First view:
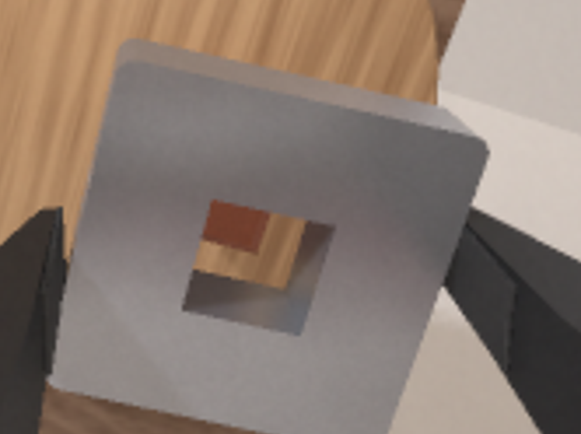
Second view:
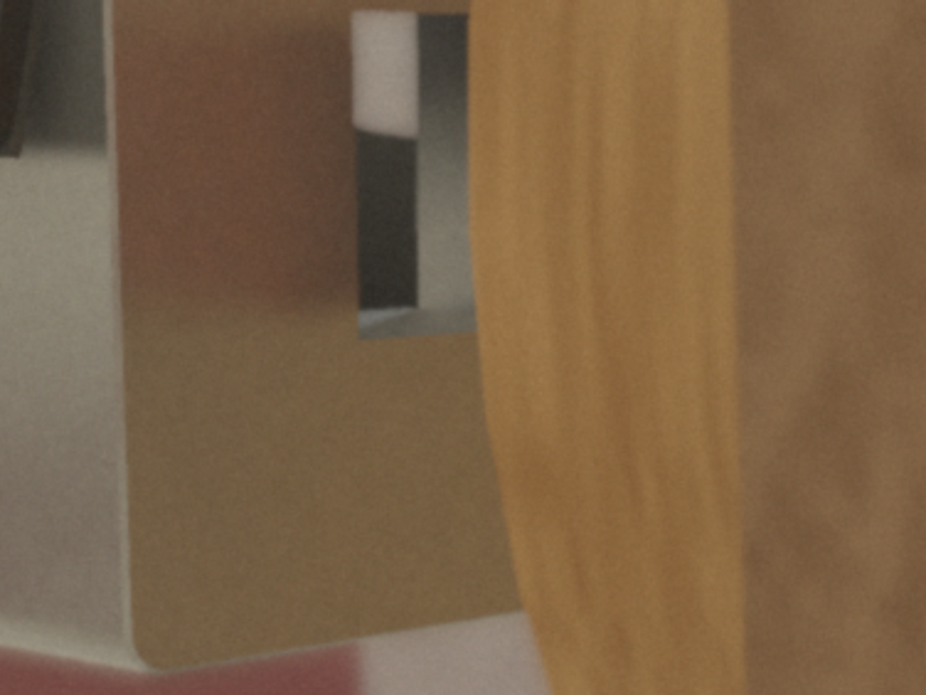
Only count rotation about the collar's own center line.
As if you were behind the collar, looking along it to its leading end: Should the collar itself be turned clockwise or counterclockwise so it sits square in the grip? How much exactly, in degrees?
Counterclockwise, 15°
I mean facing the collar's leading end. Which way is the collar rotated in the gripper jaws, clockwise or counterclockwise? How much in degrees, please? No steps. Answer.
Counterclockwise, 15°
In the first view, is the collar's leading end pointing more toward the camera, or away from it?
Away
